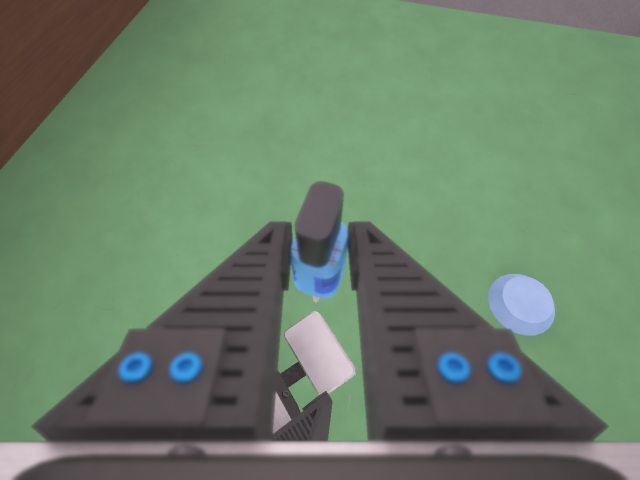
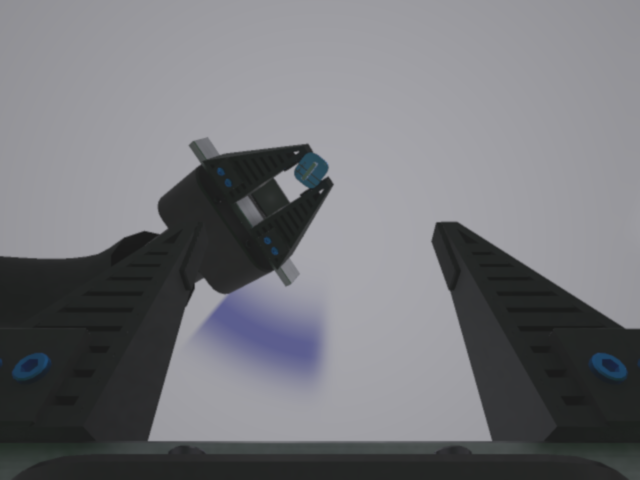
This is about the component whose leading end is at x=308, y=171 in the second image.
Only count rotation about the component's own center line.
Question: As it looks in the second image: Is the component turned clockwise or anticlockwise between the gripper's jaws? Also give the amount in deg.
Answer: anticlockwise, 19 degrees
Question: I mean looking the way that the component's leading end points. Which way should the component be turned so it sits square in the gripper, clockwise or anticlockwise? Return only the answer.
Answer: anticlockwise
